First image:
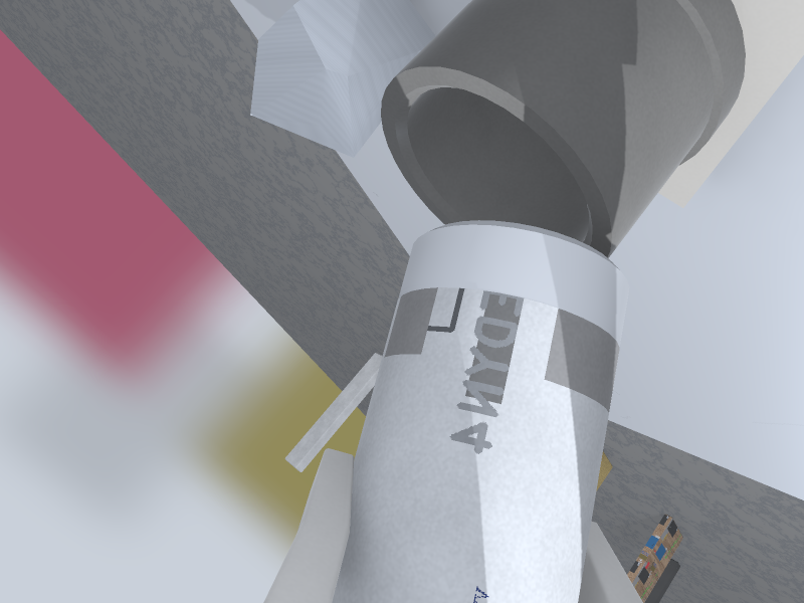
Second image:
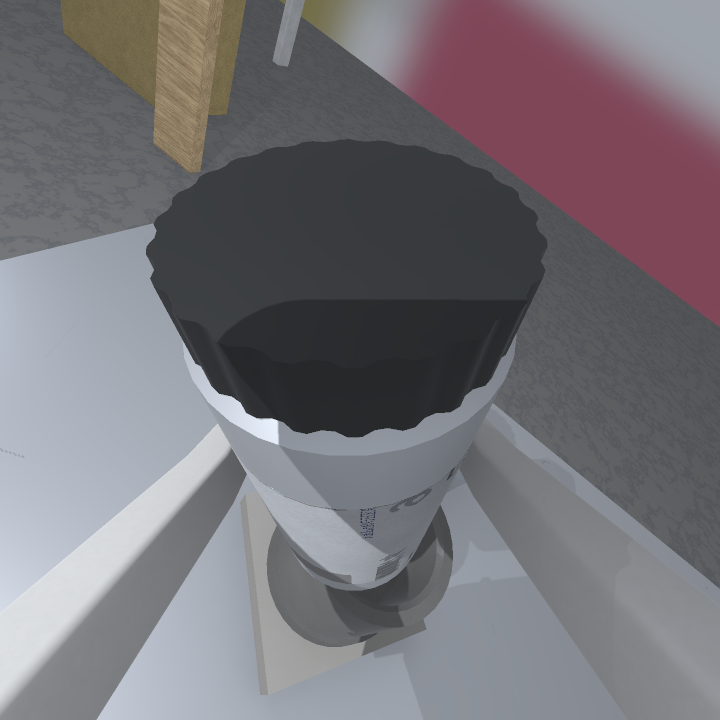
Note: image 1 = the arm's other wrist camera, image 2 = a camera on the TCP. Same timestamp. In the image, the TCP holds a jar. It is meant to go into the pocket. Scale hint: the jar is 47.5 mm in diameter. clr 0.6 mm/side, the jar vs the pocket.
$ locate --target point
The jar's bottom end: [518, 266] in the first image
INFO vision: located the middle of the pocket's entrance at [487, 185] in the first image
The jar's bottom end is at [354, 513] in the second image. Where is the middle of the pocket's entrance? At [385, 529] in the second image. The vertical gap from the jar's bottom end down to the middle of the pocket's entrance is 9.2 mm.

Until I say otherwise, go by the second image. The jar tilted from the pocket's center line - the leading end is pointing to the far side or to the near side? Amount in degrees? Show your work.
Leading end at [354, 513]
50 mm back along its center line: [353, 450]
If it were straight, that would be at [432, 452]
The difference has a component of 54.4 px to the near side
At about 3.03 px/mm, that's 54.4 / 3.03 = 18.0 mm
Its back end leans asin(18.0 / 50) = 21° that way, so its leading end points to the far side
So: far side, 21°
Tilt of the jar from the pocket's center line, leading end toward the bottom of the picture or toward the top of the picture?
down
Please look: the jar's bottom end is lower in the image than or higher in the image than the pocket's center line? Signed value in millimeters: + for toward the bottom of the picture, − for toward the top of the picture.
-10.7
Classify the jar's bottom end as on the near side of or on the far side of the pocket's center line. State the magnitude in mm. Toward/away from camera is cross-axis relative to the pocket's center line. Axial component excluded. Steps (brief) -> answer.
The second image: leading end at [354, 513], pocket at [385, 529]
The first image: leading end at [518, 266], pocket at [487, 185]
Let g be the gap along the axis, d the offset away from the second image's camera, and s the offset downward in the second image
s ≈ -10.7 mm
In the second image it looks -6.7 mm out along the axis: 0.54 g + 0.84 d + 0.05 s = -6.7
In the first image it looks 8.7 mm out along the axis: 0.87 g + 0.27 d - 0.41 s = 8.7
Solving: g = 9.0 mm, d = -13.1 mm
So: near side, 13.1 mm
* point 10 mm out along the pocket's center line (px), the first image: [460, 216]
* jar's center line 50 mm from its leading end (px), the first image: [468, 495]
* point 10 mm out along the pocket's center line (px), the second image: [398, 521]
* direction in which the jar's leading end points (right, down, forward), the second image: [-0.01, 0.63, 0.78]
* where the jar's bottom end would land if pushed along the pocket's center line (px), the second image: [344, 521]
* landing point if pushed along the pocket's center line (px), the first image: [541, 237]
